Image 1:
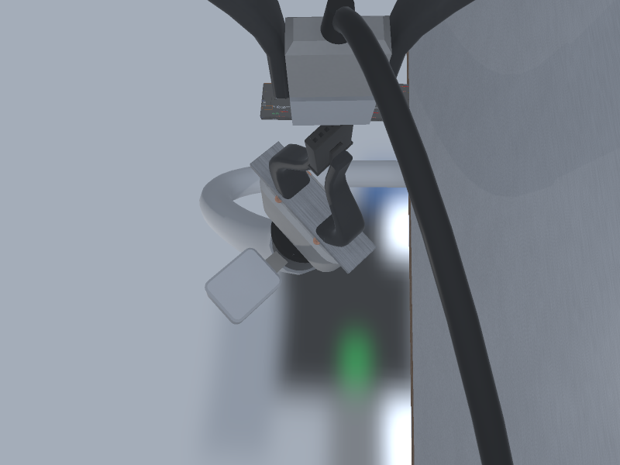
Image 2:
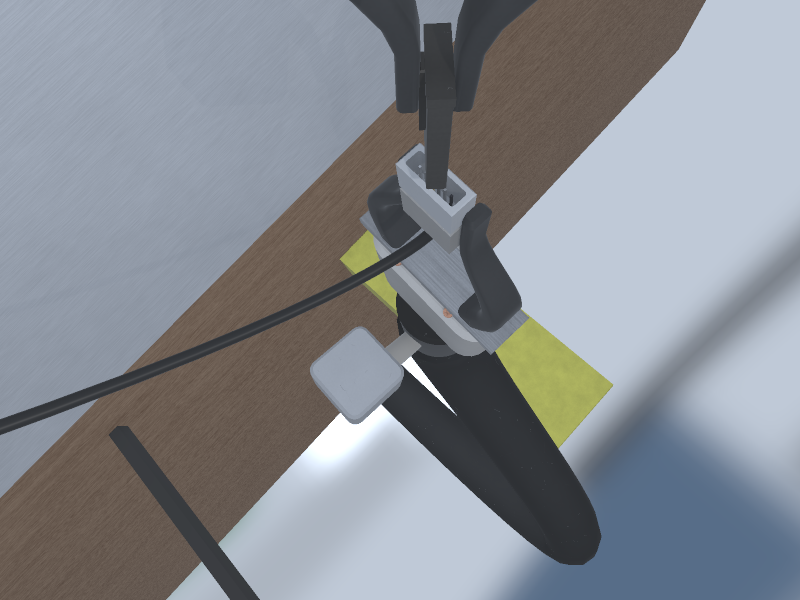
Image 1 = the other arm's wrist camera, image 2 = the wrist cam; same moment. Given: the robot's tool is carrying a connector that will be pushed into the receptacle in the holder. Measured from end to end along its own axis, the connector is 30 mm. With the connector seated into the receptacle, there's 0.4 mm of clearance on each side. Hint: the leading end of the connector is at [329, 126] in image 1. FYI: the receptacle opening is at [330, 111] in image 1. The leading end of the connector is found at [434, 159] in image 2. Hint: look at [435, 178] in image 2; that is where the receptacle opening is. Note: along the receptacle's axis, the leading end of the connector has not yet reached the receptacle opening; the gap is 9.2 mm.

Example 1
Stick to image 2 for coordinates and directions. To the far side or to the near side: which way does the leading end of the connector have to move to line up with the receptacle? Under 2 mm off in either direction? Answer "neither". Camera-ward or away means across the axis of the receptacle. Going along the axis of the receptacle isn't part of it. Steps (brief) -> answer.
Image 2: tip at [434, 159], receptacle at [435, 178]
Image 1: tip at [329, 126], receptacle at [330, 111]
Let g be the gap along the axis, d the offset away from image 2's camera, and s the offset to the right in image 2
s ≈ -0.1 mm
In image 2 it looks 4.6 mm out along the axis: 0.48 g + 0.88 d = 4.6
In image 1 it looks 4.7 mm out along the axis: 0.51 g - 0.65 d - 0.56 s = 4.7
Solving: g = 9.3 mm, d = 0.2 mm
So: neither
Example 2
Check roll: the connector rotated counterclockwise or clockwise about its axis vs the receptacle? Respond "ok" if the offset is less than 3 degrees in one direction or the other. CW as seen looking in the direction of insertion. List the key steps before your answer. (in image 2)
Across its tip, its midline runs from [424, 159] to [444, 159]
Matched to the receptacle, that would run from [427, 165] to [441, 153]
So it's rolled about 42° clockwise
So: Clockwise
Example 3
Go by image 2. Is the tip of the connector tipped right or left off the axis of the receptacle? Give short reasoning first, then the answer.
Tip at [434, 159]
20 mm back along its center line: [437, 98]
If it were straight, that would be at [434, 107]
The difference has a component of 3.4 px right
At about 4.78 px/mm, that's 3.4 / 4.78 = 0.7 mm
Its rear end leans asin(0.7 / 20) = 2° that way, so its tip points left
So: Left
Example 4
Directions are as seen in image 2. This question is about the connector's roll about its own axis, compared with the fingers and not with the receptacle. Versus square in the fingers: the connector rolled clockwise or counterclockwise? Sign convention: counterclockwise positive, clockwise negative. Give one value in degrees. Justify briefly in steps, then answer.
Across its tip, its midline runs from [424, 159] to [444, 159]
Square in the fingers, that would run from [424, 159] to [444, 158]
So it's rolled about 0°
So: 0
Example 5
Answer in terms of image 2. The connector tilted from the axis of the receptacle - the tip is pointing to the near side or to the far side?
Near side
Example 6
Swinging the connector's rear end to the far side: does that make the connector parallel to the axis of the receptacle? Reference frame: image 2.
No
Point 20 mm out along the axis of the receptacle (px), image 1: [327, 141]
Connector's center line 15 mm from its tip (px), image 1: [330, 142]
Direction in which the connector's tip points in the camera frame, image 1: [-0.07, -0.09, -0.99]
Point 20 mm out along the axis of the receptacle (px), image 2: [435, 134]
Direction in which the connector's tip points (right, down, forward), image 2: [0.04, 0.35, 0.93]
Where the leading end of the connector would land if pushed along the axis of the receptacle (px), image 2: [435, 177]
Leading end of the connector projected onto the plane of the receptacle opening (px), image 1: [331, 111]
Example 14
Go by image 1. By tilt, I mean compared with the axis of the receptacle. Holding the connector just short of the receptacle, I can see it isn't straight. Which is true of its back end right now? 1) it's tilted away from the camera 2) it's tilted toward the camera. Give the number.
1
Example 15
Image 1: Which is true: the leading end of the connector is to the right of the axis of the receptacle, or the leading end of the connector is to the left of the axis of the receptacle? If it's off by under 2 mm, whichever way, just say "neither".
neither
